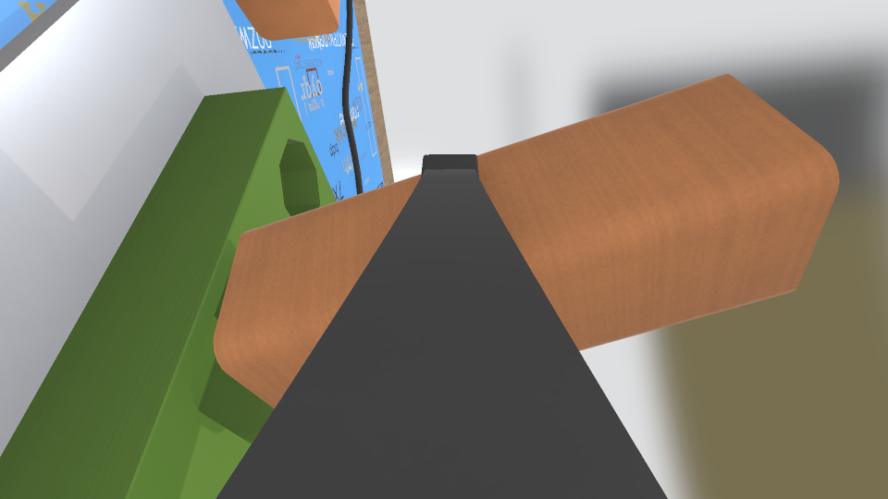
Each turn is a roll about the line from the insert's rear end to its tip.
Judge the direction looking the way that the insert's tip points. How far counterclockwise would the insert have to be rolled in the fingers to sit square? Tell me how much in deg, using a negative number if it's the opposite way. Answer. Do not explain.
-6
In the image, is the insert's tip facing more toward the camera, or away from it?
Away
